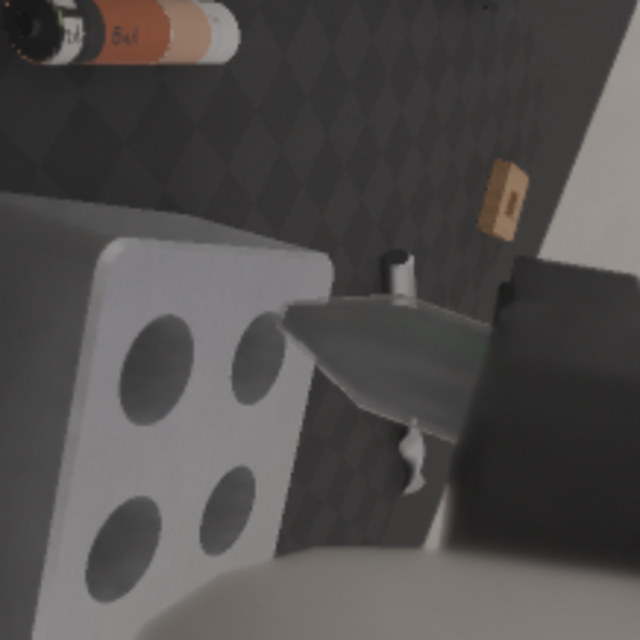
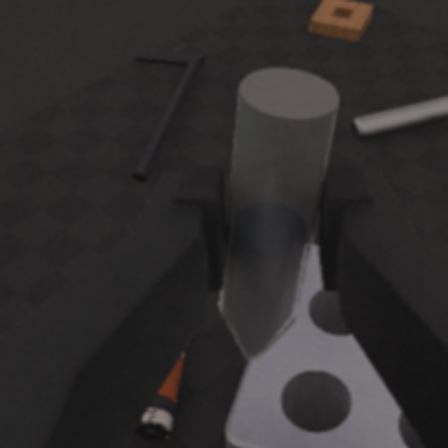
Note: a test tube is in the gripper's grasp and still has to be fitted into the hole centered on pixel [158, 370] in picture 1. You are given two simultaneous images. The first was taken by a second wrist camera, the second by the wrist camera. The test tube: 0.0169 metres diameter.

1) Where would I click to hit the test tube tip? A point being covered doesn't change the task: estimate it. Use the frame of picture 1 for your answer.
(283, 314)
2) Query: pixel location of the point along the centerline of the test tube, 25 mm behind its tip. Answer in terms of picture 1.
(449, 375)
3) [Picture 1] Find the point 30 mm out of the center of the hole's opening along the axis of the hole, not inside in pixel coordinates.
(336, 427)
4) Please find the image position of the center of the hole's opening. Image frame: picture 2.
(316, 400)
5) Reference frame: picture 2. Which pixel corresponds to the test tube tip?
(252, 353)
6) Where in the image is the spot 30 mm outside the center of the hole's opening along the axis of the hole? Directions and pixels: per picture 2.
(321, 325)
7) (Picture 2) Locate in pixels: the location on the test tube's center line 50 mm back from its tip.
(278, 172)
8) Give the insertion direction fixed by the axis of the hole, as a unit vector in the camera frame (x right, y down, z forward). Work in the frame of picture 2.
[0.00, 0.71, 0.70]
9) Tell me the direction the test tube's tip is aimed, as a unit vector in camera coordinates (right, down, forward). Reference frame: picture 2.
[-0.11, 0.77, 0.62]
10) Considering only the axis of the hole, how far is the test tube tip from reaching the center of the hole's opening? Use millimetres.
20.7 mm
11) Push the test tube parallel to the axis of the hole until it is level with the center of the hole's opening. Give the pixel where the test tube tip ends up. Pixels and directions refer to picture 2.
(254, 402)
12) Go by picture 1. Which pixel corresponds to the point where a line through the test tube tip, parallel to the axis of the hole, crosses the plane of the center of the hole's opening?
(156, 277)
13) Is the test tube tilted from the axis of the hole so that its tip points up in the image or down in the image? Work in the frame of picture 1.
Up
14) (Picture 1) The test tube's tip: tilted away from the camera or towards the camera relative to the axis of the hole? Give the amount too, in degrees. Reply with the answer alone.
Towards, 8°
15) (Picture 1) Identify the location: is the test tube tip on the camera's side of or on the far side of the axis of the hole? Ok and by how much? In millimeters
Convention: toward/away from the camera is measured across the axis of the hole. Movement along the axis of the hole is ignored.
Camera's side, 7.5 mm
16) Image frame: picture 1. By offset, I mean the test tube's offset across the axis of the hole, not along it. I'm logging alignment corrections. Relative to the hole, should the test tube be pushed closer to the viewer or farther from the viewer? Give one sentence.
It should be pushed farther from the viewer.
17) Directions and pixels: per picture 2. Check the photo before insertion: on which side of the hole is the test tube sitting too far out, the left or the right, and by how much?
The left, 15.0 mm
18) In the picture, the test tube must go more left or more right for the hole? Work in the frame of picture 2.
More right
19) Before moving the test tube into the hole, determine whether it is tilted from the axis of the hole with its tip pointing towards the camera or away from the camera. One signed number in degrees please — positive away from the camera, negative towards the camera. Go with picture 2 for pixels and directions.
-6
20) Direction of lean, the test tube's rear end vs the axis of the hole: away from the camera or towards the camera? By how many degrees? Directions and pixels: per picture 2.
Away, 6°
